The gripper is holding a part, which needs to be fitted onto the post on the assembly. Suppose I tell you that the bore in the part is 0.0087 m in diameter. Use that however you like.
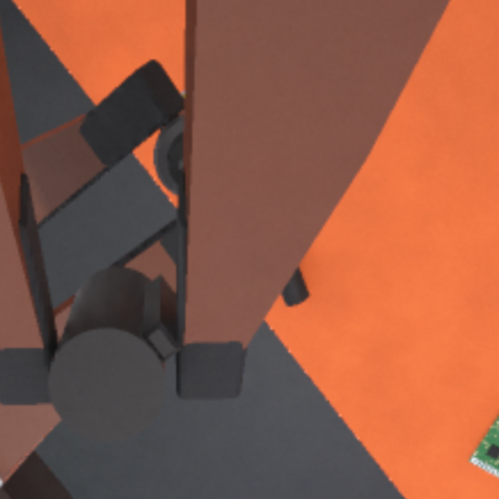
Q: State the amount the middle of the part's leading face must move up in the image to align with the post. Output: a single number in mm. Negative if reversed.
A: 18.2
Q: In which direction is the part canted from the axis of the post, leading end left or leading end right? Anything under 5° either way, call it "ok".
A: ok
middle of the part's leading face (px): (119, 313)
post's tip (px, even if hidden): (193, 169)
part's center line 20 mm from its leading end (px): (112, 356)
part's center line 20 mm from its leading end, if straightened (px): (106, 358)
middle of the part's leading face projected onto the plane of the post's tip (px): (119, 312)
